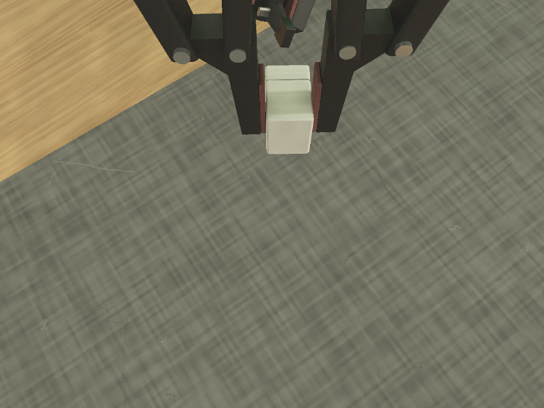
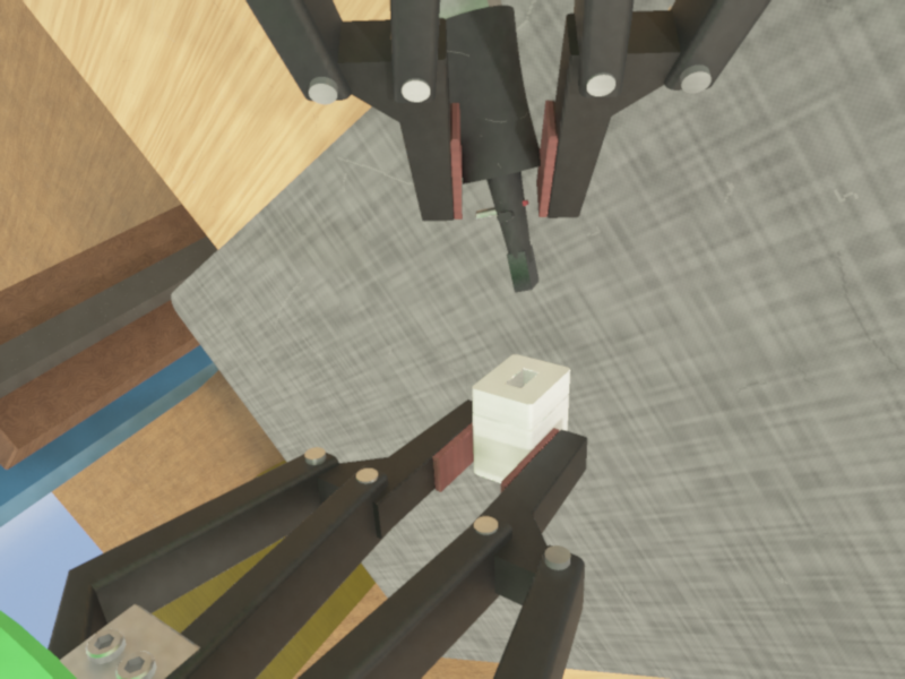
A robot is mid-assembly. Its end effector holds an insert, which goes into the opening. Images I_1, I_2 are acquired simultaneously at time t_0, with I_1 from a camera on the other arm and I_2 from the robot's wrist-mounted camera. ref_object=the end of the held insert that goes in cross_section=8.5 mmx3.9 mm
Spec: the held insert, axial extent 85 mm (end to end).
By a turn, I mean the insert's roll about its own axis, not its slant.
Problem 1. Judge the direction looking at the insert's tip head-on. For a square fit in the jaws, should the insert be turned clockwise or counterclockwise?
clockwise
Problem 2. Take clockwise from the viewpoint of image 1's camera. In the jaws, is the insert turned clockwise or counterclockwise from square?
counterclockwise
